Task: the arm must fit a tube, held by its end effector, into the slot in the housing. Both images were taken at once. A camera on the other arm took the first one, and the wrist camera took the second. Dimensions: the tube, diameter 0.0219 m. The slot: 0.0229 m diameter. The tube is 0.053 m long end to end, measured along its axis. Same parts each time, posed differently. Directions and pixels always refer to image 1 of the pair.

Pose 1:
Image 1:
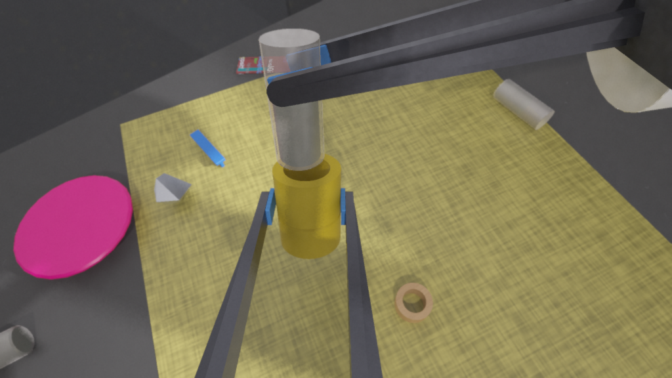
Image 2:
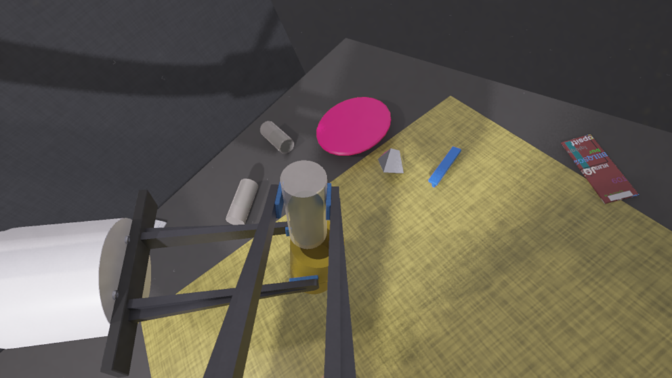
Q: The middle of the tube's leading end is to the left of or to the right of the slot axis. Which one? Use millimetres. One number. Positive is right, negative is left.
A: -2.6

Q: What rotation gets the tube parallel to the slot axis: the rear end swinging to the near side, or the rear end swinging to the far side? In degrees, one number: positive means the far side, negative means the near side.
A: 4.6

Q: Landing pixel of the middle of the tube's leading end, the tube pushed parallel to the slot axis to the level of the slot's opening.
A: x=301, y=174

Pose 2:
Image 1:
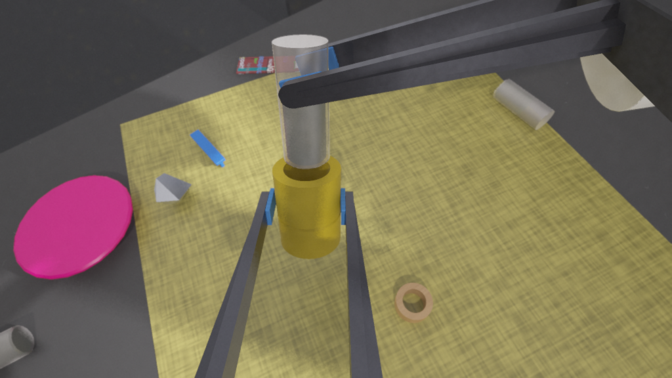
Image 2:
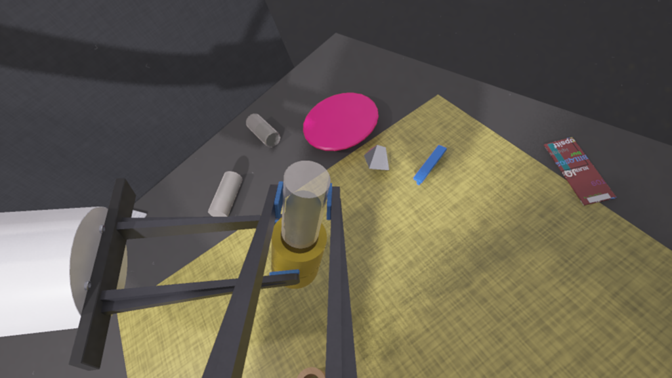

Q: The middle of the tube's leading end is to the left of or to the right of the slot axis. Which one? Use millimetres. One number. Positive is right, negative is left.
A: 0.4

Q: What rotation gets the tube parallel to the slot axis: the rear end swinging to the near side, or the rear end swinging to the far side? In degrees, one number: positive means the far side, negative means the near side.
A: 0.3

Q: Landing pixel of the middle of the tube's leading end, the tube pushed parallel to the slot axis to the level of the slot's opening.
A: x=307, y=168

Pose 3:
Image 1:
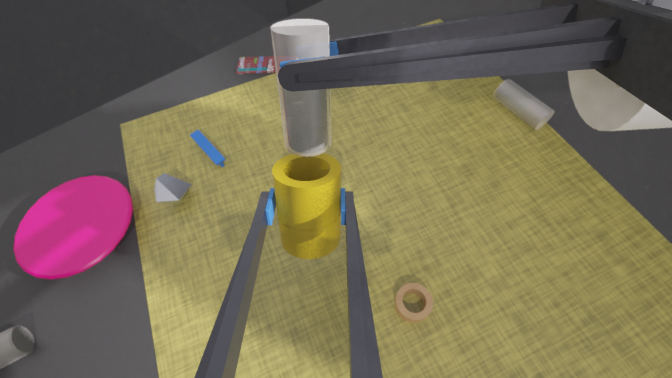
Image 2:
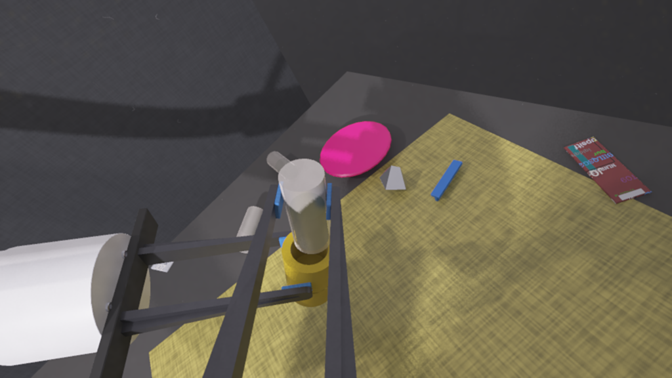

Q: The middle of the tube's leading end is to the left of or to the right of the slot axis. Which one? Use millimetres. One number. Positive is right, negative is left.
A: 1.4

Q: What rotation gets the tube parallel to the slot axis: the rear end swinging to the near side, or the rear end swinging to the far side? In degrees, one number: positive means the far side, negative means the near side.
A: 4.6

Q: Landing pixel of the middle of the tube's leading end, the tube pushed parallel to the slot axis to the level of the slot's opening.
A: x=309, y=165
